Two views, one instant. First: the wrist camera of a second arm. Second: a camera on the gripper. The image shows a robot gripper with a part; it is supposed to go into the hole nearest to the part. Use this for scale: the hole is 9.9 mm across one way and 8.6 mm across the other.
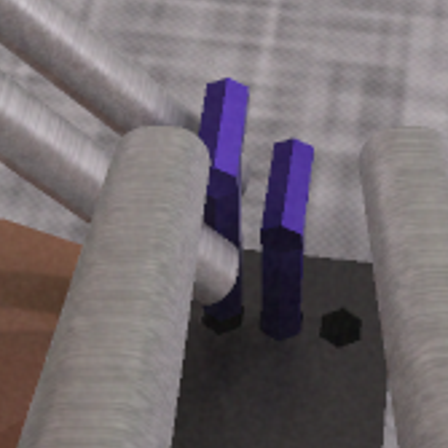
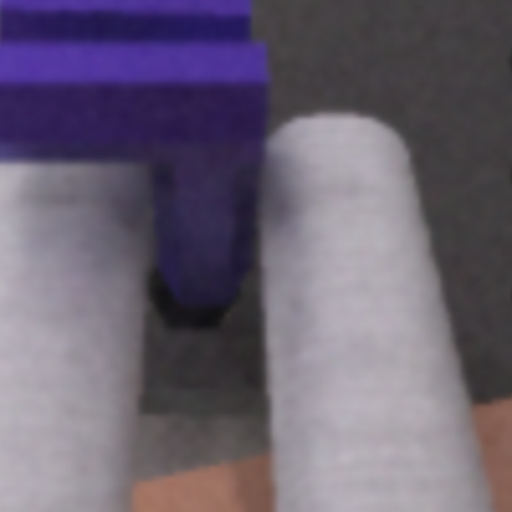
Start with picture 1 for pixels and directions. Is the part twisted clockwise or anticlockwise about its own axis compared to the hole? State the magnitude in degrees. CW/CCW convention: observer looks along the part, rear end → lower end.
2 degrees anticlockwise
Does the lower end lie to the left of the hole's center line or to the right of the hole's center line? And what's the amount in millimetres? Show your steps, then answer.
Lower end at [223, 303], hole at [222, 314]
Gap along the axis ≈ 6.2 mm
Pushed straight in, it lands at [223, 319]
Its miss has a component of 1.5 px to the right
Scale that way ≈ 4.66 px/mm
Offset = 1.5 / 4.66 = 0.3 mm
=> 0.3 mm right
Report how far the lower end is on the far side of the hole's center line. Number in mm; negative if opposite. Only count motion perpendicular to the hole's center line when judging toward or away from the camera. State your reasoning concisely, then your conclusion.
Picture 1: lower end at [223, 303], hole at [222, 314]
Picture 2: lower end at [204, 267], hole at [193, 287]
Let g be the gap along the axis, d the offset away from picture 1's camera, and s the offset to the right in picture 1
s ≈ 0.3 mm
In picture 1 it looks 2.2 mm out along the axis: 0.52 g + 0.85 d = 2.2
In picture 2 it looks 1.1 mm across the axis (right is positive): -0.99 d - 0.12 s = 1.1
Solving: g = 6.1 mm, d = -1.1 mm
=> -1.1
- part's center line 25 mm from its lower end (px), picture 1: [220, 235]
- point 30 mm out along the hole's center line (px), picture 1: [219, 234]
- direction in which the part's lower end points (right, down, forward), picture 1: [-0.02, 0.63, 0.78]
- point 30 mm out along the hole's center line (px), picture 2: [191, 201]
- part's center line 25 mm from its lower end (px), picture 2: [204, 192]
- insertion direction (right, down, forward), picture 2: [0.00, 0.31, 0.95]
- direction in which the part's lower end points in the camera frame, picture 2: [0.00, 0.31, 0.95]
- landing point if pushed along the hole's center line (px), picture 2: [204, 283]
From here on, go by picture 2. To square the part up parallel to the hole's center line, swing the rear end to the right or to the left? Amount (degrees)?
0 degrees
